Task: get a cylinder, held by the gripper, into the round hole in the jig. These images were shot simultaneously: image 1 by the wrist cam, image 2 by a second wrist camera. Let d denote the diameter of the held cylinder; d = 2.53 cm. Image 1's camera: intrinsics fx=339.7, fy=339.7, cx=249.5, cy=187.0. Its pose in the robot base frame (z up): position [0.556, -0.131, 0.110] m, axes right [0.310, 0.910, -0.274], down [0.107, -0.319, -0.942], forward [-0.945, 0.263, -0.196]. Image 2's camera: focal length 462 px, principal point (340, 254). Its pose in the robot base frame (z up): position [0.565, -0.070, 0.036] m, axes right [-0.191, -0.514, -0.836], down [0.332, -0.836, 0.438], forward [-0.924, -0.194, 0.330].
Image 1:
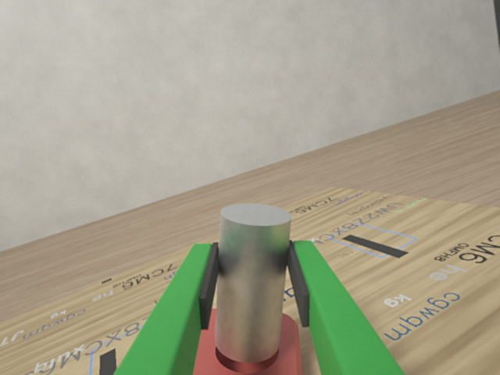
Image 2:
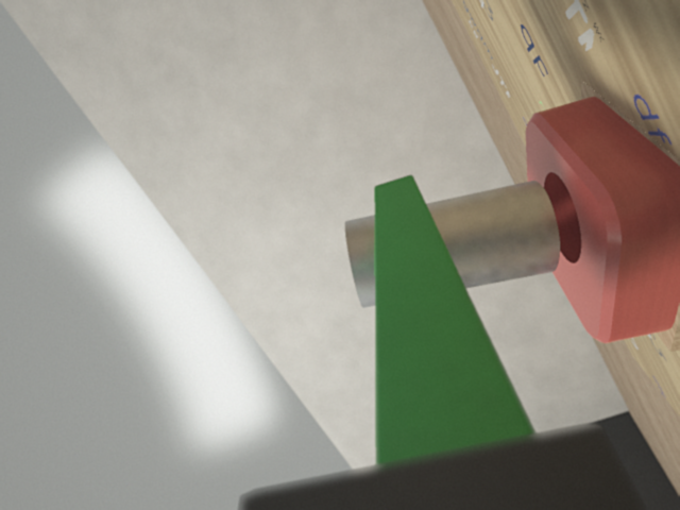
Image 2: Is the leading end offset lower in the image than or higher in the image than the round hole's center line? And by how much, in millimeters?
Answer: Lower, 1 mm
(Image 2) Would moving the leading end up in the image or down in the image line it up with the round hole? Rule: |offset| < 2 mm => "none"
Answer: none
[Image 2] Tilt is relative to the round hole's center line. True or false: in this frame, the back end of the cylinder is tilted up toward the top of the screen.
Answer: True
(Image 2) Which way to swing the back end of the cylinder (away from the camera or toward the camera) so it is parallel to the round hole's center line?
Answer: Away
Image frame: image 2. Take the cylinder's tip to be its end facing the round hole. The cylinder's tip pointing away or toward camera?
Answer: away
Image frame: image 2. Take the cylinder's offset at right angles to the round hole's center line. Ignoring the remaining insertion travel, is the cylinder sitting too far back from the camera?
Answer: No.
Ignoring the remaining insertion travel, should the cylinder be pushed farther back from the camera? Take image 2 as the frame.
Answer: Yes.
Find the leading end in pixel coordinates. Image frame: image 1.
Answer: (247, 339)
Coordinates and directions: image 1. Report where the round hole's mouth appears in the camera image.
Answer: (247, 349)
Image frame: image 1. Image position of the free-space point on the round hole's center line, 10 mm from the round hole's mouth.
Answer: (247, 327)
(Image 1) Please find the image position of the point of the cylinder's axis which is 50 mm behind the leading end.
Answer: (255, 218)
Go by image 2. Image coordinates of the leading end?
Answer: (541, 226)
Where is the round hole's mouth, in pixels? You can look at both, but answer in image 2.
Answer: (561, 217)
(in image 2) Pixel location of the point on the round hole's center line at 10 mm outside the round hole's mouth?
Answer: (523, 227)
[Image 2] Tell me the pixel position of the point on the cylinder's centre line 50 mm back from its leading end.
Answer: (360, 263)
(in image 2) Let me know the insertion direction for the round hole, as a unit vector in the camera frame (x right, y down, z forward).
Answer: [0.96, -0.25, -0.16]
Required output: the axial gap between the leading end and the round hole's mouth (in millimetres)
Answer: 6 mm
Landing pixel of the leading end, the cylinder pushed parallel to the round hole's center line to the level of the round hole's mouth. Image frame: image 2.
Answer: (563, 220)
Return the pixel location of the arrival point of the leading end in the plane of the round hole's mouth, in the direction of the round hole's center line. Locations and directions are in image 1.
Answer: (247, 351)
